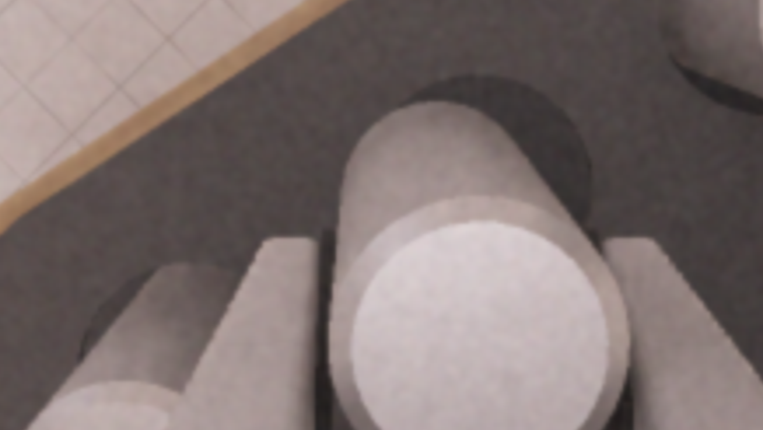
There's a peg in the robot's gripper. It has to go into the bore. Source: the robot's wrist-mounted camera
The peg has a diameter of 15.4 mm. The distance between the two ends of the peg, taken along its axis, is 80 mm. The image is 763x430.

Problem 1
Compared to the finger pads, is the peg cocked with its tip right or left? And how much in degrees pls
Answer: 0°
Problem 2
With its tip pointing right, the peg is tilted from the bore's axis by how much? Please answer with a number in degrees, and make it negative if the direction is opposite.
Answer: -1
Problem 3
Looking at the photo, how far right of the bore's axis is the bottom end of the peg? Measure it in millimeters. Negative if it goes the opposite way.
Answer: -3.4
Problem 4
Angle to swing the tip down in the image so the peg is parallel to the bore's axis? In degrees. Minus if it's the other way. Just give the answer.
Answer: 0
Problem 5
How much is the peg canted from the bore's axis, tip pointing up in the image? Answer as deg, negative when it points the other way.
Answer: 0
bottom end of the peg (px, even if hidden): [435, 194]
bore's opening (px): [477, 189]
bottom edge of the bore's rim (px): [477, 303]
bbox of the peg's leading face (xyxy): [356, 115, 514, 273]
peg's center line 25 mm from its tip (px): [445, 228]
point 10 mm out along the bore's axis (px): [481, 201]
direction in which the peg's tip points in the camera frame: [0.00, -0.15, 0.99]
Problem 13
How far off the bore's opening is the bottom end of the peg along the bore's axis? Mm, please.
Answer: Hard to tell from nearly end-on: probably 0 to 17 mm. A side view would help.
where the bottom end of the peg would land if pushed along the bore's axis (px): [435, 194]
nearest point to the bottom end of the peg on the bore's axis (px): [477, 189]
